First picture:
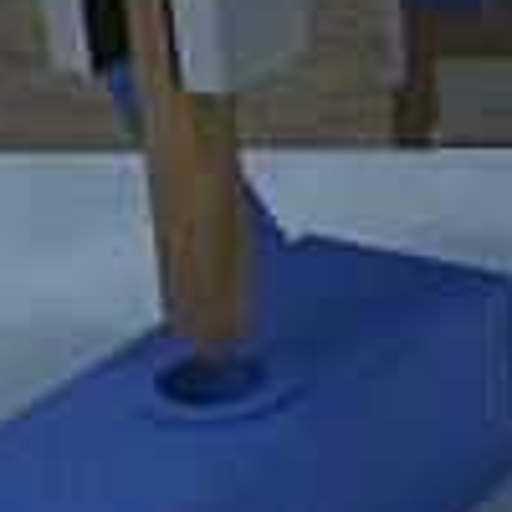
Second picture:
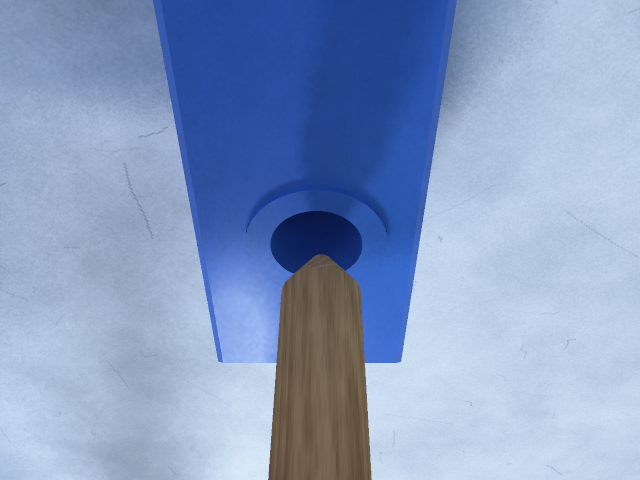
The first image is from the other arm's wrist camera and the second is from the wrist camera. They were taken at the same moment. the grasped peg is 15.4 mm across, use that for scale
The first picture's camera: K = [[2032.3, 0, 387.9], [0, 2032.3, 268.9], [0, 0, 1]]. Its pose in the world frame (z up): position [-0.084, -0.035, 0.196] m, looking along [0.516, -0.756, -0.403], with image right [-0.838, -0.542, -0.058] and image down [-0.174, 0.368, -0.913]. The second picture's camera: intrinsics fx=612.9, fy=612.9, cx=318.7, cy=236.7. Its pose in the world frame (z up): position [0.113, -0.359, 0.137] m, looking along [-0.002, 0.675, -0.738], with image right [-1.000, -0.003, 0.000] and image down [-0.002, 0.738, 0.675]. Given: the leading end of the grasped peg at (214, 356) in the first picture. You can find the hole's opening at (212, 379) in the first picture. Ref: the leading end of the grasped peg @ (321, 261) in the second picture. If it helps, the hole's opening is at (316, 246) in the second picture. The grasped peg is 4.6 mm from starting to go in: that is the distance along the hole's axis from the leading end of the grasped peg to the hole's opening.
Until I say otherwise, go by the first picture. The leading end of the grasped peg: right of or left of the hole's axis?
right

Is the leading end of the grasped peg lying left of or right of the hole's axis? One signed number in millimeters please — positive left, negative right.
-0.8

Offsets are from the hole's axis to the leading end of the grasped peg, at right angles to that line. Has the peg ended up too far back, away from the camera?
No

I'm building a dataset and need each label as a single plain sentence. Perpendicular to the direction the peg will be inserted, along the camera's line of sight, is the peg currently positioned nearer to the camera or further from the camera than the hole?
It is positioned nearer to the camera.
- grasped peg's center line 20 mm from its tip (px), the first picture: (202, 245)
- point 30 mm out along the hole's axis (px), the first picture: (195, 214)
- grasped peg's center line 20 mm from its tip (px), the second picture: (320, 339)
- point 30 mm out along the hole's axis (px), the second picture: (315, 364)
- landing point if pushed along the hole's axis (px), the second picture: (321, 246)
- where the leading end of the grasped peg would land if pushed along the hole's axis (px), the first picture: (217, 380)
